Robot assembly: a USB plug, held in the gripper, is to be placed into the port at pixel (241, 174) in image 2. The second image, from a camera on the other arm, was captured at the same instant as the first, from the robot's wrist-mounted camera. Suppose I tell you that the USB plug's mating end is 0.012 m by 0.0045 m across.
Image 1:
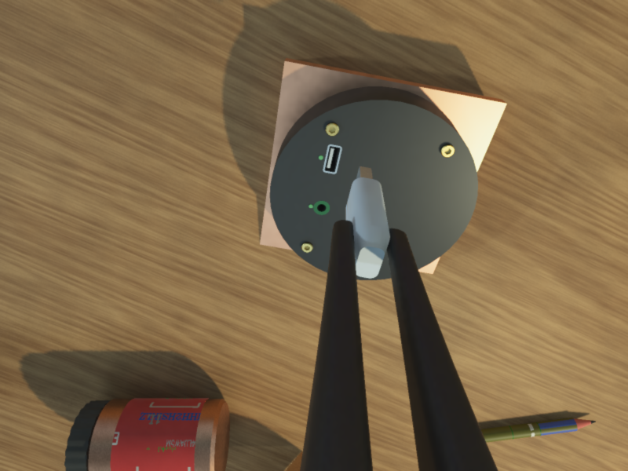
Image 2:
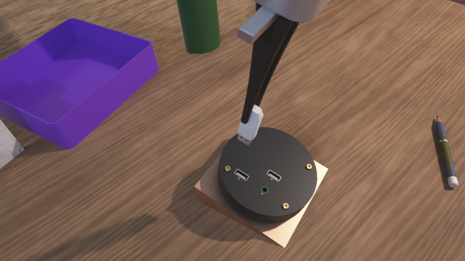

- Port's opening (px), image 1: (332, 159)
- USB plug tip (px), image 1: (361, 181)
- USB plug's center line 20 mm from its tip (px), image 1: (364, 210)
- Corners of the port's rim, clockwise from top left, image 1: (329, 145), (340, 147), (334, 172), (324, 170)
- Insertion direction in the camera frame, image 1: [0.06, -0.55, 0.83]
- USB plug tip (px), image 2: (244, 140)
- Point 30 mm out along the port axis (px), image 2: (247, 159)
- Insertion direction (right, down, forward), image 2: [-0.15, 0.56, 0.82]
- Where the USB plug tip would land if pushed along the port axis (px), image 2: (237, 162)
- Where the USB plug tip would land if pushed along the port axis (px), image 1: (357, 140)
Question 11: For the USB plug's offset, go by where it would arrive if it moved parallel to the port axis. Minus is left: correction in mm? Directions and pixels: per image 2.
8.3 mm
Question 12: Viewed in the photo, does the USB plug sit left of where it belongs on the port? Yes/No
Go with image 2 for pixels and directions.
Yes
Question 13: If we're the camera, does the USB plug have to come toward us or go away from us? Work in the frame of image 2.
toward us
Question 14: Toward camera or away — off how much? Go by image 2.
11.4 mm away from the camera.
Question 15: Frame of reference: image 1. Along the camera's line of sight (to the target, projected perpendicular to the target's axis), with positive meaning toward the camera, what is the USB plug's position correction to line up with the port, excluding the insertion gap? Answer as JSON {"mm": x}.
{"mm": -8.3}
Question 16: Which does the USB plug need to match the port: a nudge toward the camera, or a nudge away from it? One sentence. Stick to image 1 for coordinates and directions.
It needs a nudge away from the camera.
